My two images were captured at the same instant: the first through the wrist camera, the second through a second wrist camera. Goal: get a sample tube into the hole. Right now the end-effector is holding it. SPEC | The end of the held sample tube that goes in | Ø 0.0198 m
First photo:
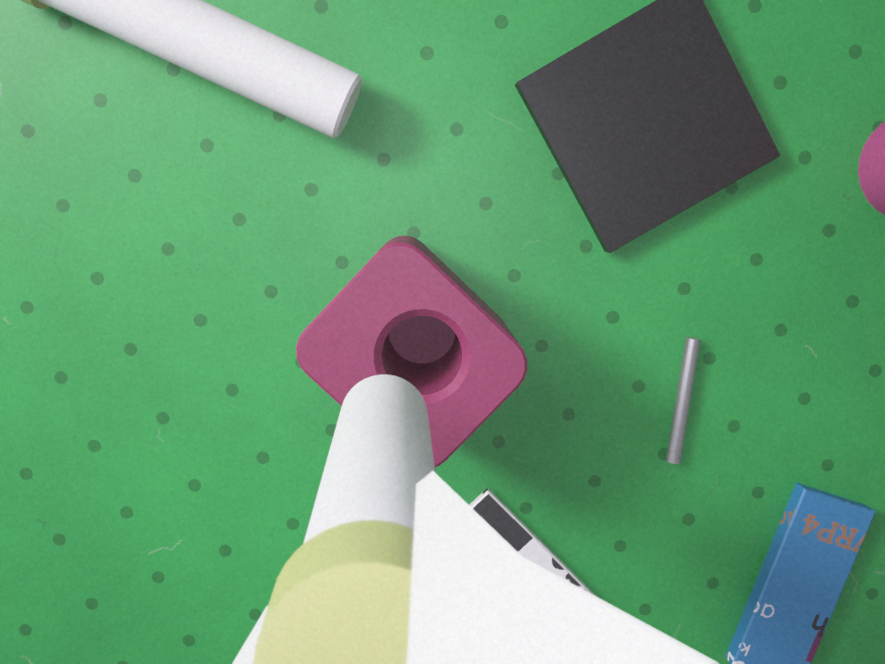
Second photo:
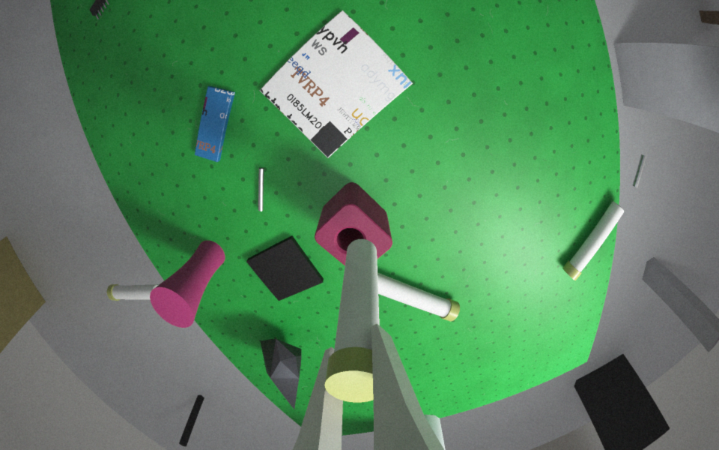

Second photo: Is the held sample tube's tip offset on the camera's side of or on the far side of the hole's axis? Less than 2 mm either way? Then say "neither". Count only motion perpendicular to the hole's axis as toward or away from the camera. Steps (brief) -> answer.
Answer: Tip at (361, 251), hole at (350, 241)
Gap along the axis ≈ 28.2 mm
Pushed straight in, it lands at (361, 231)
Its miss has a component of 9.9 px towards the camera
Scale that way ≈ 1.16 px/mm
Offset = 9.9 / 1.16 = 8.5 mm
So: camera's side
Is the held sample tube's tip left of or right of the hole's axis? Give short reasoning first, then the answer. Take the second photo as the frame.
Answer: Tip at (361, 251), hole at (350, 241)
Gap along the axis ≈ 28.2 mm
Pushed straight in, it lands at (361, 231)
Its miss has a component of 11.2 px right
Scale that way ≈ 1.32 px/mm
Offset = 11.2 / 1.32 = 8.5 mm
So: right
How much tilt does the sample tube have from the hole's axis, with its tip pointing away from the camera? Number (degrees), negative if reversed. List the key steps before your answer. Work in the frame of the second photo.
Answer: If it were straight, the sample tube would be seen about 31° from end-on
It's seen about 31° from end-on
Its rear end leans 31 - 31 = 0°
So: 0
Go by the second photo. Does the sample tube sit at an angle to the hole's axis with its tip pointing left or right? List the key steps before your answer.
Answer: Tip at (361, 251)
50 mm back along its center line: (359, 300)
If it were straight, that would be at (362, 300)
The difference has a component of 2.6 px left
At about 1.91 px/mm, that's 2.6 / 1.91 = 1.4 mm
Its rear end leans asin(1.4 / 50) = 2° that way, so its tip points right
So: right
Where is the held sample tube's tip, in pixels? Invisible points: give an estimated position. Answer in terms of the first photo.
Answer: (384, 416)
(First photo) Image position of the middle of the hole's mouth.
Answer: (421, 356)
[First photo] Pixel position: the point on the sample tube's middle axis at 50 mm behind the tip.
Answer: (378, 492)
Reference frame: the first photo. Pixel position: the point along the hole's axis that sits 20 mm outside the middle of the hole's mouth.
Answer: (421, 372)
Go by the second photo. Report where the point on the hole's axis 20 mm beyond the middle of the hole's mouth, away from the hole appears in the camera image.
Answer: (349, 255)
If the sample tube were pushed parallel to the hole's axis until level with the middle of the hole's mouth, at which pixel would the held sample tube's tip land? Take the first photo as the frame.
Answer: (389, 389)
